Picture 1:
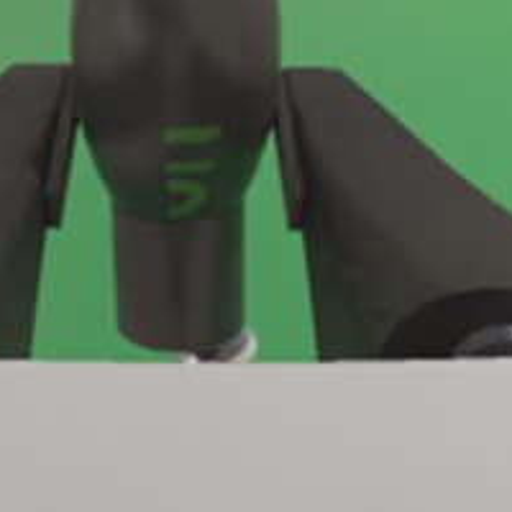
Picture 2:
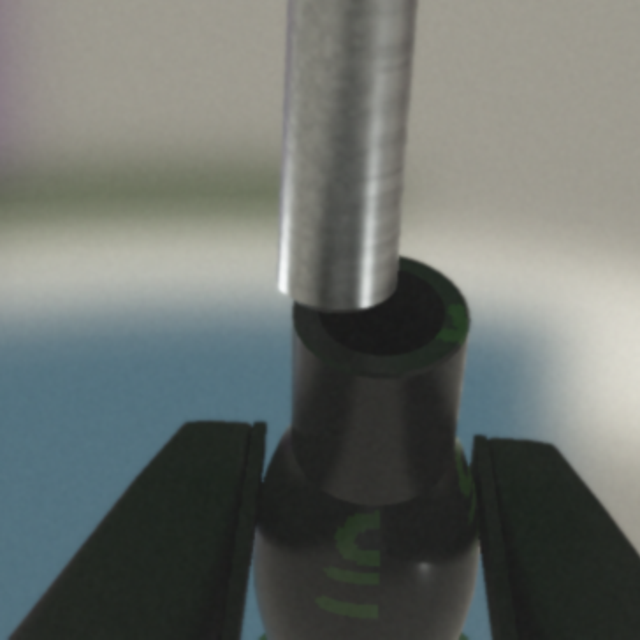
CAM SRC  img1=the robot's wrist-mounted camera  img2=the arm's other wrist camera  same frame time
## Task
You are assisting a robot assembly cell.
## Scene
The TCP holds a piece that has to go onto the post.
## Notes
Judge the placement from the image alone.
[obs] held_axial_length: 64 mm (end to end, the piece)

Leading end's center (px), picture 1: (180, 324)
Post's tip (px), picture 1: (214, 337)
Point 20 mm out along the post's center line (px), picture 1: (216, 192)
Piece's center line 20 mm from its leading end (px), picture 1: (177, 155)
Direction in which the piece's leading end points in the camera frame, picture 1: [-0.02, 0.95, 0.30]
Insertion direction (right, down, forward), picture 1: [-0.05, 0.85, 0.52]
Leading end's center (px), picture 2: (381, 309)
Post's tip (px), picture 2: (336, 288)
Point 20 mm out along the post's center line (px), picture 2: (324, 493)
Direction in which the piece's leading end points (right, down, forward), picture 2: [0.04, -0.84, -0.55]
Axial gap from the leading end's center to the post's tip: 0.0018 m
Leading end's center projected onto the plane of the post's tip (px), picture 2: (383, 289)
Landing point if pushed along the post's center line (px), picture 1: (180, 336)

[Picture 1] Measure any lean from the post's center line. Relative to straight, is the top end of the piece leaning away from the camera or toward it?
It leans 14 degrees away from the camera.

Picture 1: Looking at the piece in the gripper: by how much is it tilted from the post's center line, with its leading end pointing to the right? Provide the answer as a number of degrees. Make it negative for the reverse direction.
1
